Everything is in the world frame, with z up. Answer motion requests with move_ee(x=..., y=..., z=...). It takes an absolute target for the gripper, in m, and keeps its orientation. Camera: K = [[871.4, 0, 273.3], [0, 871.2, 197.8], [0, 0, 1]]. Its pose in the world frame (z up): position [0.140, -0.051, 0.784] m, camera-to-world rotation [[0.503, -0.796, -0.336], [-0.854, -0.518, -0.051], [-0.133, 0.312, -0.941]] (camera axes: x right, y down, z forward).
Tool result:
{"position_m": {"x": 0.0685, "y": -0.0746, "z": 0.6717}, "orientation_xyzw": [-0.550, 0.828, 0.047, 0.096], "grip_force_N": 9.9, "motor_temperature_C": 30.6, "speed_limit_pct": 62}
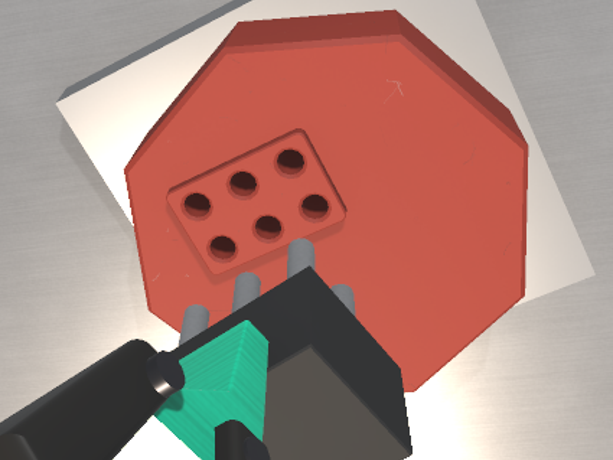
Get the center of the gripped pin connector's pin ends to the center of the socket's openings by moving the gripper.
move_ee(x=0.0685, y=-0.0648, z=0.6320)
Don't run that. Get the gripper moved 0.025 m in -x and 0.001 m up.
move_ee(x=0.0435, y=-0.0746, z=0.6727)
